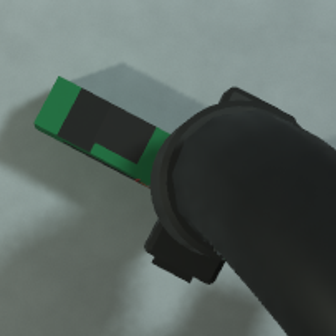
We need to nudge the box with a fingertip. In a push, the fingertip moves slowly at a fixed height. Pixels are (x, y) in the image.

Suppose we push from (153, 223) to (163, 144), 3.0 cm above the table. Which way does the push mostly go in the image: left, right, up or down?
up

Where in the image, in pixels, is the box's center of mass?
(109, 136)

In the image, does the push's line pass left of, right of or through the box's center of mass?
Right of it

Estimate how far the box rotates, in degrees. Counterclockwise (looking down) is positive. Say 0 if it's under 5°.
39
